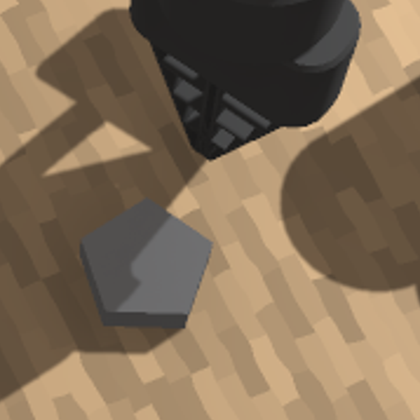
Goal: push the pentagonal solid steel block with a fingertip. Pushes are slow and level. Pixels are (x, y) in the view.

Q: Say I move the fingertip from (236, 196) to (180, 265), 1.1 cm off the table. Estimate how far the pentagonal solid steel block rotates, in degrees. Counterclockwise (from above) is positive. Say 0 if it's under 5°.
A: -13

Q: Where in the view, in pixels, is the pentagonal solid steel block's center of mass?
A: (145, 268)
